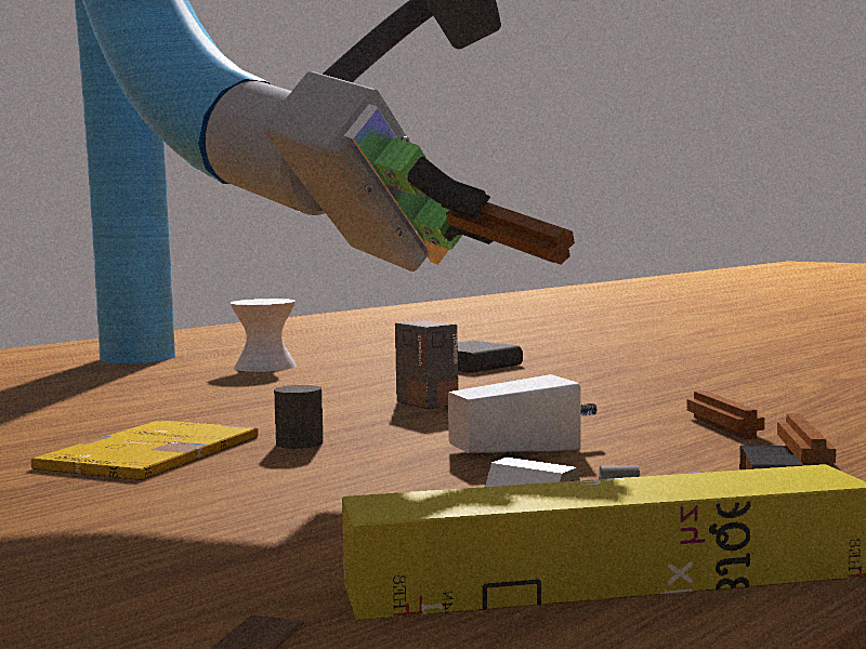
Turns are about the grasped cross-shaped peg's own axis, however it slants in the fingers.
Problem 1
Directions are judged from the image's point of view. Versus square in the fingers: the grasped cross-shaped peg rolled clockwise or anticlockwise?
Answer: clockwise
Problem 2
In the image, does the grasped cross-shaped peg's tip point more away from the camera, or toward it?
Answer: toward
